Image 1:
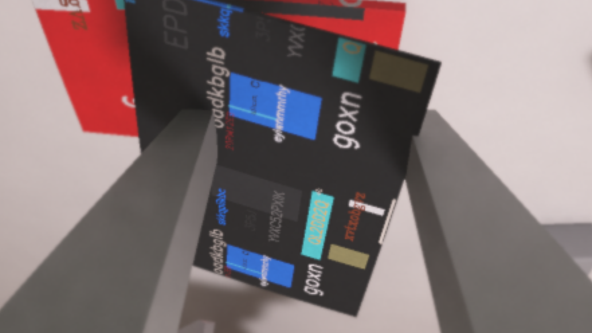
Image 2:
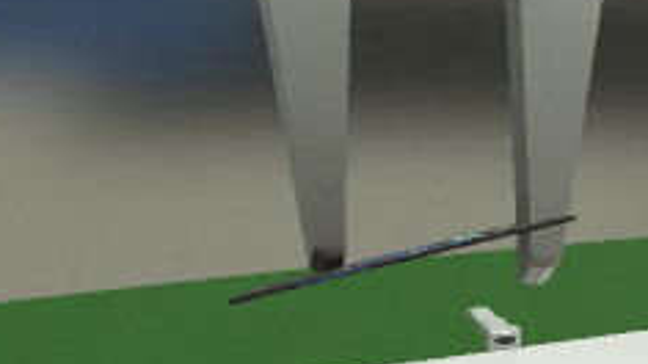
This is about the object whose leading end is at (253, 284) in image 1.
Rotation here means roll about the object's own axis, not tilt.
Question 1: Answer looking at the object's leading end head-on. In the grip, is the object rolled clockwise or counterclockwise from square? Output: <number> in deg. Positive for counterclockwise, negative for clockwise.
16
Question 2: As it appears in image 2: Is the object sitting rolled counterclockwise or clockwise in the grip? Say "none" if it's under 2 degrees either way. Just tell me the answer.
counterclockwise
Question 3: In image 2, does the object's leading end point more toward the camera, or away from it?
toward
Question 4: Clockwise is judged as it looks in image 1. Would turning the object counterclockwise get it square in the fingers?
yes
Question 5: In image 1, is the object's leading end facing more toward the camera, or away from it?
away
